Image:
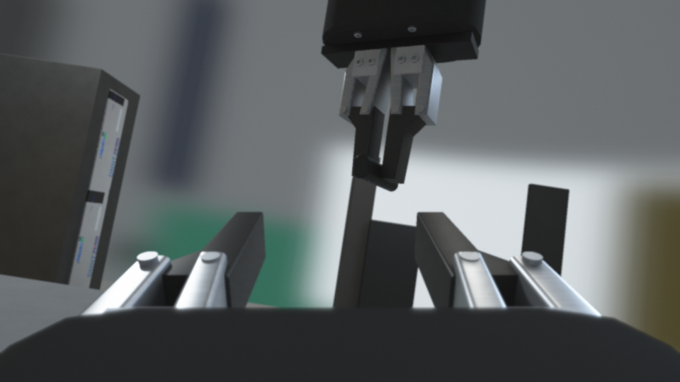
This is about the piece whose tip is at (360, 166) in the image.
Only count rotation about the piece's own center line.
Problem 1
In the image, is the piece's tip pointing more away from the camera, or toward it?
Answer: toward

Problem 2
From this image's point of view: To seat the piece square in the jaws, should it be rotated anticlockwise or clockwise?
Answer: clockwise

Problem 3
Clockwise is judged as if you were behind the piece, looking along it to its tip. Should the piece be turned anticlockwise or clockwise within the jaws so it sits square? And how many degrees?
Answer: 9 deg anticlockwise
